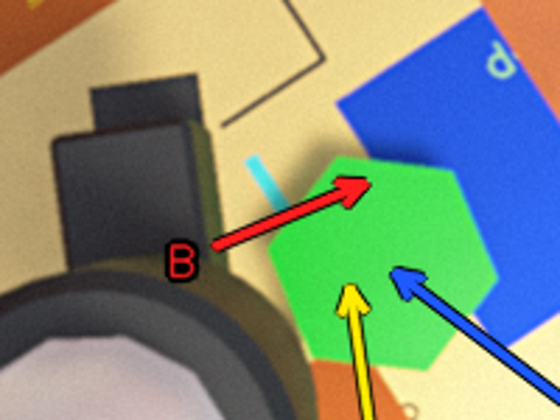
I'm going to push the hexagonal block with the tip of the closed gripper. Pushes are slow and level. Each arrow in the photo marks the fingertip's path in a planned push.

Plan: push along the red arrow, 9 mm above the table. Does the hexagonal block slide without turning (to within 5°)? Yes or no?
No
